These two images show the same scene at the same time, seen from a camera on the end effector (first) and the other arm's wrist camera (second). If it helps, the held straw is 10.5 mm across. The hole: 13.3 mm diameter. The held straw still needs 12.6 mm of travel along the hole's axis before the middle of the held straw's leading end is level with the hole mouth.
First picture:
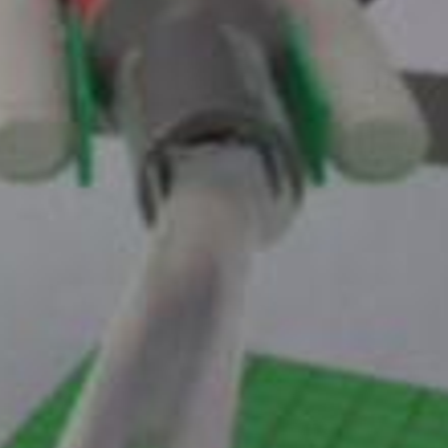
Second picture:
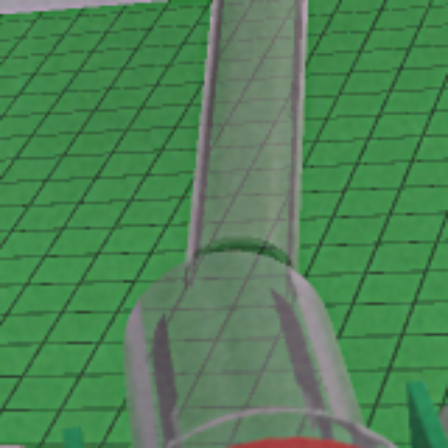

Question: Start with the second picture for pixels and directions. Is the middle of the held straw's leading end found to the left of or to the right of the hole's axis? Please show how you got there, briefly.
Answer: Tip at [240, 282], hole at [227, 348]
Gap along the axis ≈ 12.6 mm
Pushed straight in, it lands at [253, 335]
Its miss has a component of 28.3 px to the right
Scale that way ≈ 11.51 px/mm
Offset = 28.3 / 11.51 = 2.5 mm
=> Right

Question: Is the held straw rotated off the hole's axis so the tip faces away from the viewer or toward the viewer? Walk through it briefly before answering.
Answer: Tip at [240, 282]
30 mm back along its center line: [252, 108]
If it were straight, that would be at [214, 176]
The difference has a component of 61.4 px toward the viewer
At about 9.26 px/mm, that's 61.4 / 9.26 = 6.6 mm
Its back end leans asin(6.6 / 30) = 13° that way, so its tip points away from the viewer
=> Away

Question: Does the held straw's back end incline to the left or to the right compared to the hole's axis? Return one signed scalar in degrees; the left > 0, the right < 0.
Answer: -10

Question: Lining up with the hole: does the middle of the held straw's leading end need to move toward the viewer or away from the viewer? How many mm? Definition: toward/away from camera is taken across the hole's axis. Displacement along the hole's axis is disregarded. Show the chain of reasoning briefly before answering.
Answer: The second picture: tip at [240, 282], hole at [227, 348]
The first picture: tip at [211, 223], hole at [220, 186]
Let g be the gap along the axis, d the offset away from the second picture's camera, and s the offset to the right in the second picture
s ≈ 2.5 mm
In the second picture it looks 5.7 mm out along the axis: 0.4 g - 0.91 d + 0.01 s = 5.7
In the first picture it looks 3.5 mm out along the axis: 0.39 g + 0.85 d - 0.36 s = 3.5
Solving: g = 12.7 mm, d = -0.7 mm
=> Away, 0.7 mm
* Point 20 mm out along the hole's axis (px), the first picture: [242, 260]
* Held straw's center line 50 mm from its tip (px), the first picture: [184, 317]
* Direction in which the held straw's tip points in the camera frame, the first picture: [0.15, -0.10, 0.98]
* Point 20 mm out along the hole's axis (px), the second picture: [209, 266]
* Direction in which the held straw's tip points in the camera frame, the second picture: [-0.08, 0.67, -0.74]
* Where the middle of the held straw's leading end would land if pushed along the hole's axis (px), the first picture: [199, 178]

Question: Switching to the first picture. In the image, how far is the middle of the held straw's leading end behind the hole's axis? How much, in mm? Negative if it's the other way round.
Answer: -1.5

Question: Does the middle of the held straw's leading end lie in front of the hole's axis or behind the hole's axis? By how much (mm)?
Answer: In front, 1.5 mm
